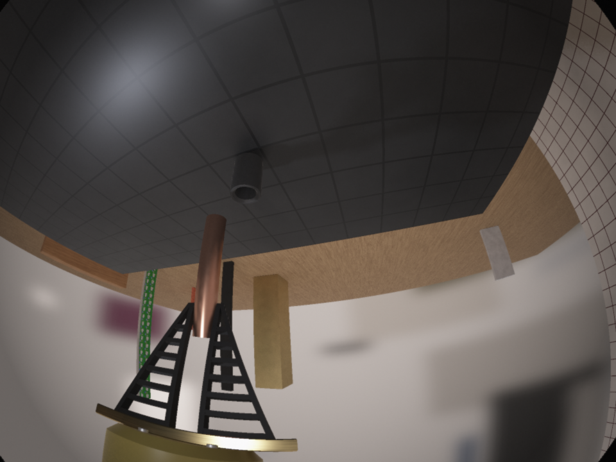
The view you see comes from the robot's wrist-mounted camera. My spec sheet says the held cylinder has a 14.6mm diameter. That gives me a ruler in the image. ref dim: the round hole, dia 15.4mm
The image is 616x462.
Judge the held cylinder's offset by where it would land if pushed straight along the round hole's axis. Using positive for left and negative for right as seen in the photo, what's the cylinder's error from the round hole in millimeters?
+18.5 mm
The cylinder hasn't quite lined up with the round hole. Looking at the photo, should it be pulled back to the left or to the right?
It should be pulled back to the right.
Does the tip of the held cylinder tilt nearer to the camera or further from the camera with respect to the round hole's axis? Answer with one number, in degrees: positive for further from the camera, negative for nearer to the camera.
-2
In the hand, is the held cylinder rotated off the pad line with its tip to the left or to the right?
Right
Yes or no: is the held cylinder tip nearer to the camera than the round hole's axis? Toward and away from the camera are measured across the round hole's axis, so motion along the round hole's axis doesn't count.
No
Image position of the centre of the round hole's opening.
[245, 195]
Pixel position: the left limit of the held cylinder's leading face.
[206, 217]
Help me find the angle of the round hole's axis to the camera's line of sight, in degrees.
53 degrees
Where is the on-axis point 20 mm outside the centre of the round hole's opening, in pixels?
[243, 219]
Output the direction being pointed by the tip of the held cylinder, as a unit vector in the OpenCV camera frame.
[-0.02, -0.90, 0.44]
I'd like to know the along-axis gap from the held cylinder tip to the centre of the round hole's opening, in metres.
0.0150 m
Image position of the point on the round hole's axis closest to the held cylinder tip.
[243, 213]
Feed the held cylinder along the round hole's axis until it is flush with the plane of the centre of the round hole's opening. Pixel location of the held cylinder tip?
[219, 201]
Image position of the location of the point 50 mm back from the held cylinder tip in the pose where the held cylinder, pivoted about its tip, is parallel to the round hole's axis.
[209, 289]
